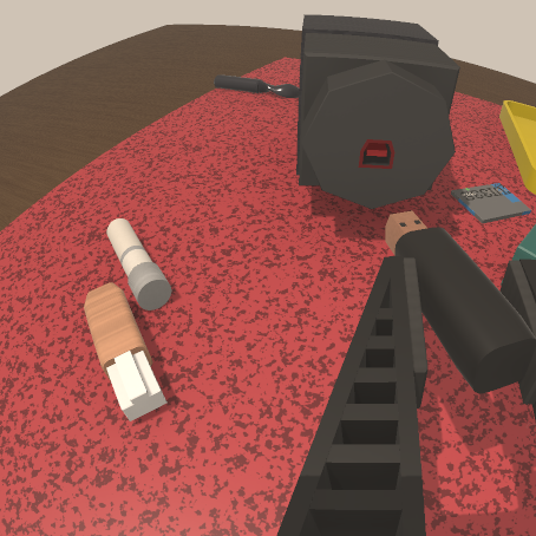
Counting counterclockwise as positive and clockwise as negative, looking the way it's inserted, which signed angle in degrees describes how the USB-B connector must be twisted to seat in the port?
-7°

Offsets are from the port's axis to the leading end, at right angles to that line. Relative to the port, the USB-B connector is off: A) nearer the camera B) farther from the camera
A

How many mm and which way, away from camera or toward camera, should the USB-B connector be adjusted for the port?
2.1 mm away from the camera.

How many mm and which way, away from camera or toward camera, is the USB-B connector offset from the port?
2.1 mm toward the camera.

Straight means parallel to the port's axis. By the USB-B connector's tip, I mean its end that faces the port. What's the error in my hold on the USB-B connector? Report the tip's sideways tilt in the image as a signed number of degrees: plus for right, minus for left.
-13°

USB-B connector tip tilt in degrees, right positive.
-13

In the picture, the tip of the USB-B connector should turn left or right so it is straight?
right

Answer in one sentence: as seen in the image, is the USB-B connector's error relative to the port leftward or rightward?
Its error is rightward.

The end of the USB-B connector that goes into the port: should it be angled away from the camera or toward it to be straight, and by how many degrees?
Toward the camera, 5°

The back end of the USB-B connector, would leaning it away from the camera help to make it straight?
Yes

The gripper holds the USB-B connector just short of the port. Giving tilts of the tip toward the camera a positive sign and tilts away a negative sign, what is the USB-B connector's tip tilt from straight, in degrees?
-5°
